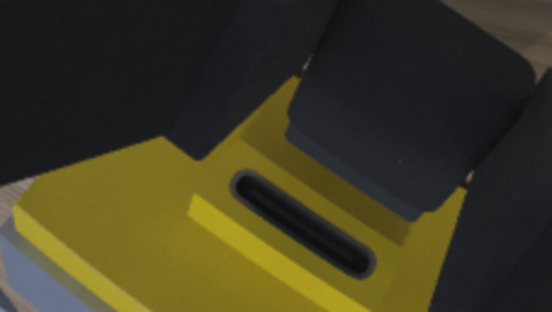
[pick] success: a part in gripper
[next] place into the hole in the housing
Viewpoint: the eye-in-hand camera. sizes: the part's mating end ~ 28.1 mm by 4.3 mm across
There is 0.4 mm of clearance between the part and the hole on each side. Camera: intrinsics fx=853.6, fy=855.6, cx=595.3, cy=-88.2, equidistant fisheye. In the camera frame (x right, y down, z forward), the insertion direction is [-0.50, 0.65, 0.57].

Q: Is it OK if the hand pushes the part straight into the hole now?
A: No. Move the part 4.8 mm left and 6.2 mm down in the image. Then guide it straight in.
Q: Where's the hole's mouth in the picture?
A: [302, 224]
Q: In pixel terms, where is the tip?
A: [352, 174]
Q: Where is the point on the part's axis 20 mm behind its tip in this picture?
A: [387, 120]
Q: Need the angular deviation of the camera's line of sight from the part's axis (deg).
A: 31
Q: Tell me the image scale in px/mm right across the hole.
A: 5.4
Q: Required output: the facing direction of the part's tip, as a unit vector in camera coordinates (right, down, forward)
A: [-0.49, 0.65, 0.58]
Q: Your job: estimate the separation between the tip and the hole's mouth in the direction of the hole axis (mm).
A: 13.3
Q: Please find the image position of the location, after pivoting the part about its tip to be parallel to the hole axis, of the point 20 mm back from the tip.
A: [388, 120]
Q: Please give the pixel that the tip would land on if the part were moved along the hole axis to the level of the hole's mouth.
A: [332, 203]
